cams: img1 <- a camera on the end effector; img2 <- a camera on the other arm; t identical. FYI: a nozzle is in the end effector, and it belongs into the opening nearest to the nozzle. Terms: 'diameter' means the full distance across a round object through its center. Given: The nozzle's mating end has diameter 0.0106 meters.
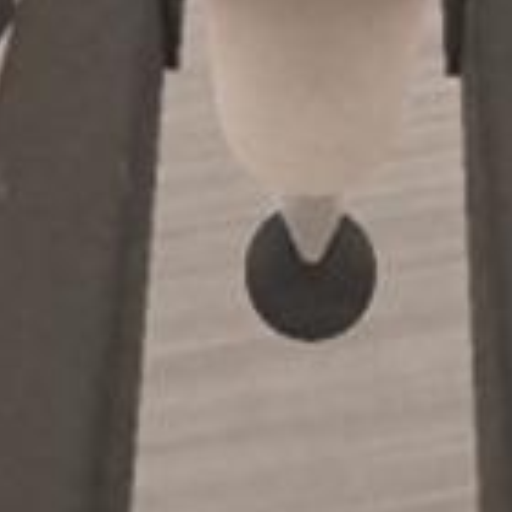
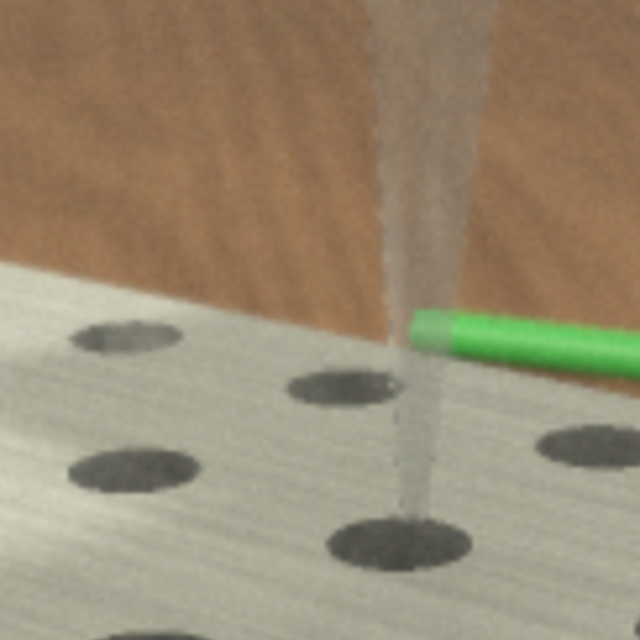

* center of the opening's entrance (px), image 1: (310, 270)
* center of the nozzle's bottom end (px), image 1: (311, 250)
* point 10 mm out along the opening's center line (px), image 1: (311, 251)
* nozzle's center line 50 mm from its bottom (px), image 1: (313, 86)
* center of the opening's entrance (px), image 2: (399, 543)
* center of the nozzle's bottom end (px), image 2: (413, 521)
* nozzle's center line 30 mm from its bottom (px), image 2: (426, 146)
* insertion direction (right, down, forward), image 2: [0.02, 0.87, 0.50]
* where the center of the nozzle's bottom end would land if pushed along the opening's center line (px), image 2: (413, 539)
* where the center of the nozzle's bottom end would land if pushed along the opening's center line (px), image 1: (311, 253)
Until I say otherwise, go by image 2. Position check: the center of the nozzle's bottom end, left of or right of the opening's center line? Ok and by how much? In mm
right, 1 mm
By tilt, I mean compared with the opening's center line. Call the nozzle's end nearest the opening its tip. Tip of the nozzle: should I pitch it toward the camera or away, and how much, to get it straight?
Away, 2°
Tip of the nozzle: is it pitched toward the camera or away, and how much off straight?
Toward, 2°
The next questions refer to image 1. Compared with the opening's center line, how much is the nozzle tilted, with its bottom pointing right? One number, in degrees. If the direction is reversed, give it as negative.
0
